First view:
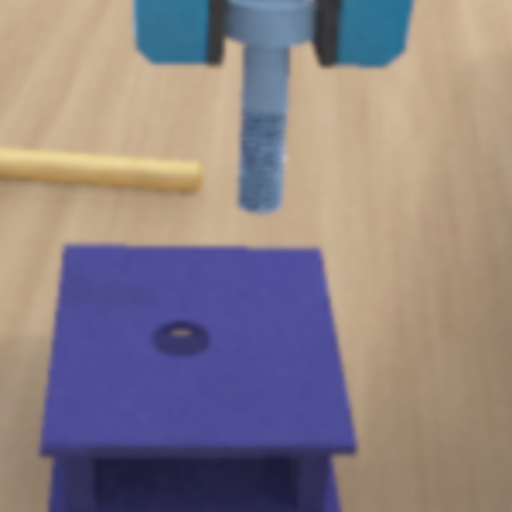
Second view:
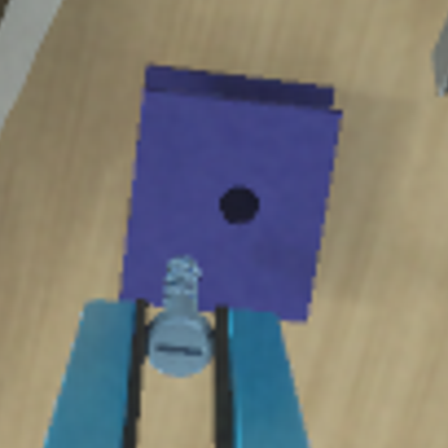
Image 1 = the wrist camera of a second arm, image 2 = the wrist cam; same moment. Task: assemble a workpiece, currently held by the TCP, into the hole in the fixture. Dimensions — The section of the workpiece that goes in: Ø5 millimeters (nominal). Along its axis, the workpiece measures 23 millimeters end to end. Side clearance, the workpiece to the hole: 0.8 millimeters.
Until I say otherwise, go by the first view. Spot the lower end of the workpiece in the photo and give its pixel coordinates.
(259, 205)
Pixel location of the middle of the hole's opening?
(181, 338)
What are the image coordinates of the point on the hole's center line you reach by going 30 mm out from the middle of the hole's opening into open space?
(188, 87)
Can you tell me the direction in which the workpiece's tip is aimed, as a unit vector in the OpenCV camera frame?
[-0.06, 0.89, 0.45]
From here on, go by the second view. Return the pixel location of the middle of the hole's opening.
(239, 206)
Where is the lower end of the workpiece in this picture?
(182, 269)
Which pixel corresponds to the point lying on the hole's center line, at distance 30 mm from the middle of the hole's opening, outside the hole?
(244, 281)
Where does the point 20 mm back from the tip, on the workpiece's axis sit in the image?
(179, 339)
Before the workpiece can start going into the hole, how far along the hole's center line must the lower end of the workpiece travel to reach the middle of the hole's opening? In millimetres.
13.2 mm
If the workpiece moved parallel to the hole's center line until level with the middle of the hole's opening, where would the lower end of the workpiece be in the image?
(183, 237)
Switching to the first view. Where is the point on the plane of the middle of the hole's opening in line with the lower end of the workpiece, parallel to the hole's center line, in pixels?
(252, 305)
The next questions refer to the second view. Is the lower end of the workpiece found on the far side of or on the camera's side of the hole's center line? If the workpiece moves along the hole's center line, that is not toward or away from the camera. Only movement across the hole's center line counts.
far side
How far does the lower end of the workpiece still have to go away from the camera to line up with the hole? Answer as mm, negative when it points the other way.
-5.1
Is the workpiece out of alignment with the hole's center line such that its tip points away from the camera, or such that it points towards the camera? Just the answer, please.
towards
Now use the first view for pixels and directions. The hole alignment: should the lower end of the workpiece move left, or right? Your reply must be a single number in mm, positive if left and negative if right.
7.7
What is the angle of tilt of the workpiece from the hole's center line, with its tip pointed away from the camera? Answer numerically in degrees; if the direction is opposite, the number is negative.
-6.3
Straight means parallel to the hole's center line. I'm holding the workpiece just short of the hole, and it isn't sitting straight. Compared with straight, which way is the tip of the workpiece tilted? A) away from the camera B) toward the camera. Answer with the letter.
B
